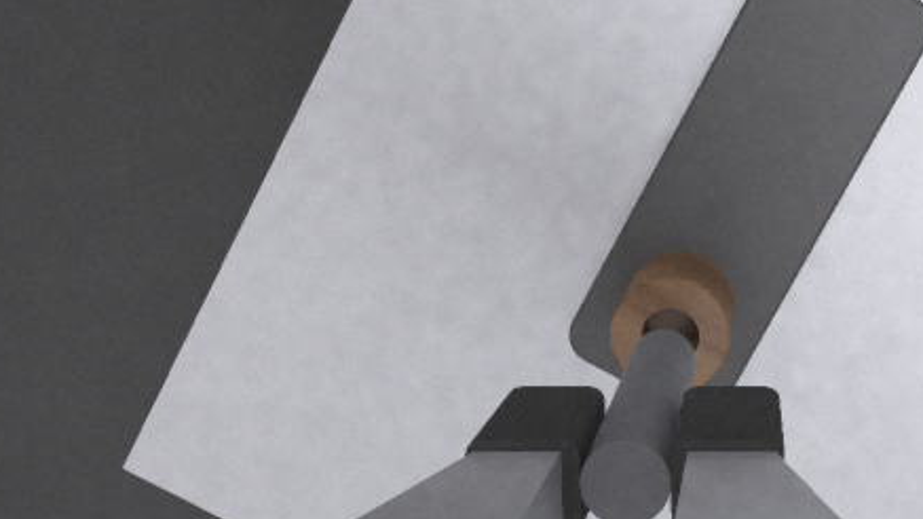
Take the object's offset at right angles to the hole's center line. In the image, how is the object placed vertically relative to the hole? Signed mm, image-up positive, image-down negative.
+1.0 mm
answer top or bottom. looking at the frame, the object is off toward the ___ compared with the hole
top
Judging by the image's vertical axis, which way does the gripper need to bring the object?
Down
